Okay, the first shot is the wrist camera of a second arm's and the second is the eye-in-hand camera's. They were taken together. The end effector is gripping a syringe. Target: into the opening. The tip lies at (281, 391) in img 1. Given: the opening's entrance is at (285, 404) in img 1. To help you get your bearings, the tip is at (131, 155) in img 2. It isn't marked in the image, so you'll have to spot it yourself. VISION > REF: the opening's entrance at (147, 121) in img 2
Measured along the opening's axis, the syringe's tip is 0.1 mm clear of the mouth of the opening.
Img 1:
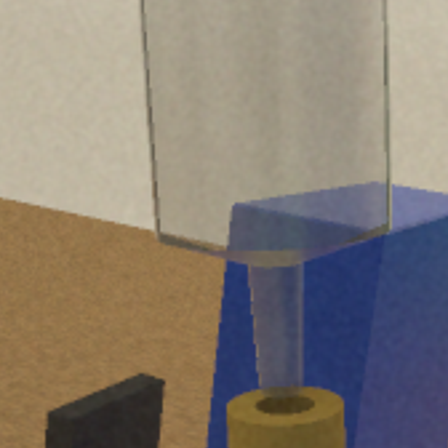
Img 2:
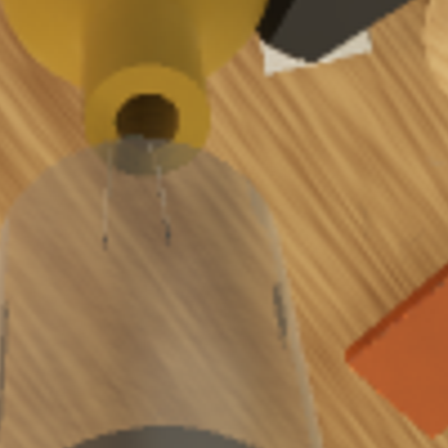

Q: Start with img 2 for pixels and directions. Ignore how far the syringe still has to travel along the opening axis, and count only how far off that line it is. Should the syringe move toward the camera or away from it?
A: toward
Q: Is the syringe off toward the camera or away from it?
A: away
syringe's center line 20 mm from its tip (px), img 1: (272, 185)
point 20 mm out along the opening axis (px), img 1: (275, 191)
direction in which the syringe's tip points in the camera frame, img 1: [0.04, 0.98, 0.21]
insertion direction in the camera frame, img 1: [0.04, 0.98, 0.21]
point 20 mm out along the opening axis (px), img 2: (159, 257)
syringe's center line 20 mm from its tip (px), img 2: (140, 295)
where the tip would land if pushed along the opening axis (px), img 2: (131, 154)
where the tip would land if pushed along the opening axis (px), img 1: (281, 392)
